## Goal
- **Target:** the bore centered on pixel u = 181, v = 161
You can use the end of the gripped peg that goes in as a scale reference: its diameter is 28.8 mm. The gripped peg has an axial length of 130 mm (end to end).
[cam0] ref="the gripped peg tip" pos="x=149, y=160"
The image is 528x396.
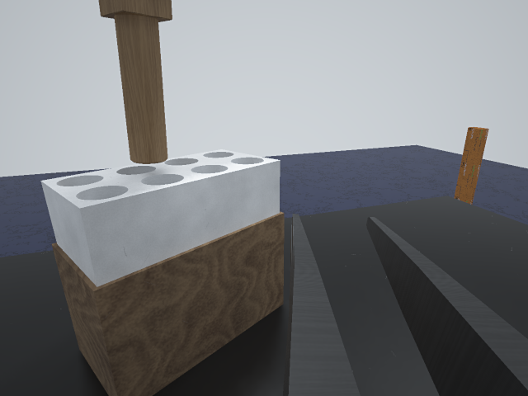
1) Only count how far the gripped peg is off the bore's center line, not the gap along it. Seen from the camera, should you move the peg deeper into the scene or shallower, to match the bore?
Deeper
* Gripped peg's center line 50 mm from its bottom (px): x=143, y=95
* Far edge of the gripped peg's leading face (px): x=149, y=156
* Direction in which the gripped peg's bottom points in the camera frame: [-0.04, 0.93, 0.35]
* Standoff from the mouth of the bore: 9 mm
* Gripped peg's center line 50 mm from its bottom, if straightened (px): x=140, y=95
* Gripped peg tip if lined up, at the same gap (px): x=180, y=152
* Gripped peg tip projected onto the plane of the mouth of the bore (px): x=151, y=170
